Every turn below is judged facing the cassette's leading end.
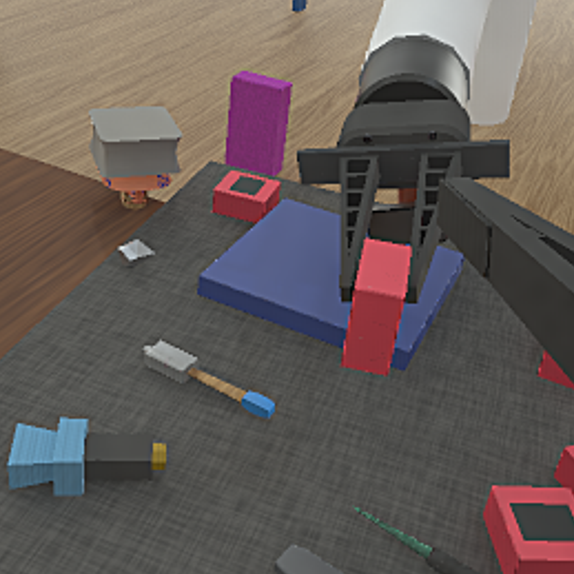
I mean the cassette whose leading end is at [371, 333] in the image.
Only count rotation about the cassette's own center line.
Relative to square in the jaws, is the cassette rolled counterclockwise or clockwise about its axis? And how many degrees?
14 degrees clockwise
